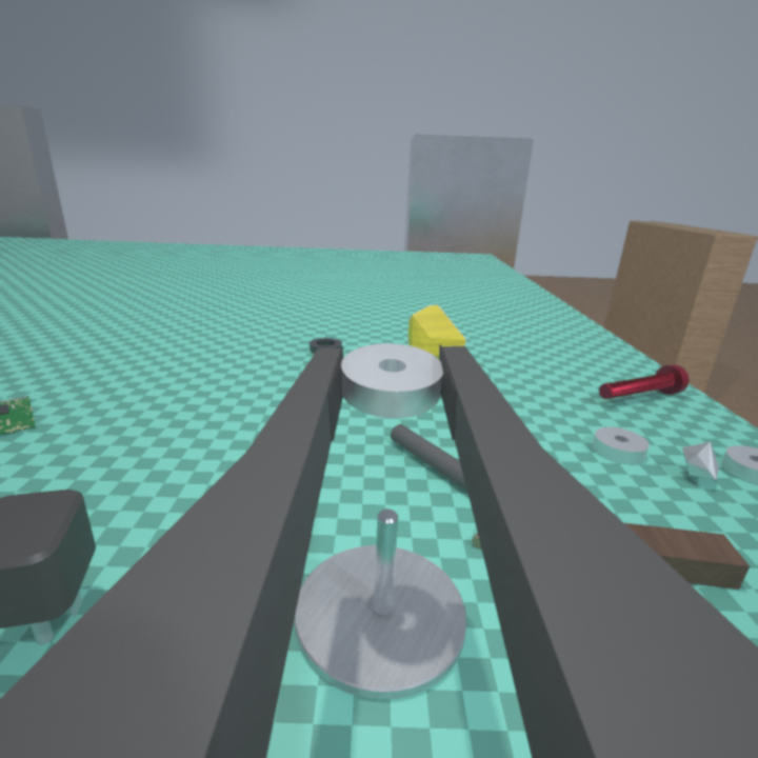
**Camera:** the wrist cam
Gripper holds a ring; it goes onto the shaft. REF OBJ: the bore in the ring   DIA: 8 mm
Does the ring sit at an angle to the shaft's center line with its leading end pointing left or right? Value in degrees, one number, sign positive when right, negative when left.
0
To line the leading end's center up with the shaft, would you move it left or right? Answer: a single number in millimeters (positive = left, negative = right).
-1
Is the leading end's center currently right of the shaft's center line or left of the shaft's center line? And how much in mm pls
Left, 1 mm
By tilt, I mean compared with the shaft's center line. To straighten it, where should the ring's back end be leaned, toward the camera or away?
It should be leaned away from the camera.
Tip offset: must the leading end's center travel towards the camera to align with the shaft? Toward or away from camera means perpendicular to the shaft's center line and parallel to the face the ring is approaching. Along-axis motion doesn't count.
Yes
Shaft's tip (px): (388, 514)
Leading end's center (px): (390, 391)
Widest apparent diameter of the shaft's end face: 17 px
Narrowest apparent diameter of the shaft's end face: 11 px
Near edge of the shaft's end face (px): (387, 519)
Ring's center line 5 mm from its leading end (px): (391, 376)
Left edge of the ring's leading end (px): (341, 388)
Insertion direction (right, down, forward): [-0.03, 0.92, 0.40]
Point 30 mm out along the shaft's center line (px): (392, 431)
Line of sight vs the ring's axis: 59°
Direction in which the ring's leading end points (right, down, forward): [-0.03, 0.87, 0.50]
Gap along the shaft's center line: 41 mm
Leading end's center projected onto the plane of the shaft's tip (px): (384, 504)
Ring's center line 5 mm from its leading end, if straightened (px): (391, 375)
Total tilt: 6°
